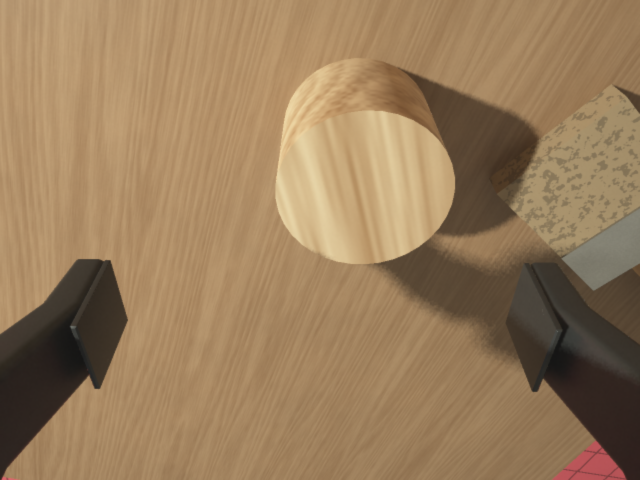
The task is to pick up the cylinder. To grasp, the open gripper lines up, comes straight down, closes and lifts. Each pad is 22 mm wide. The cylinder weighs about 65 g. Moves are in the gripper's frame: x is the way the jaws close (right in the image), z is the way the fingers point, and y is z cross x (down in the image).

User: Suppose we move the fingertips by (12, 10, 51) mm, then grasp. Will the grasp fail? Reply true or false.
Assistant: false
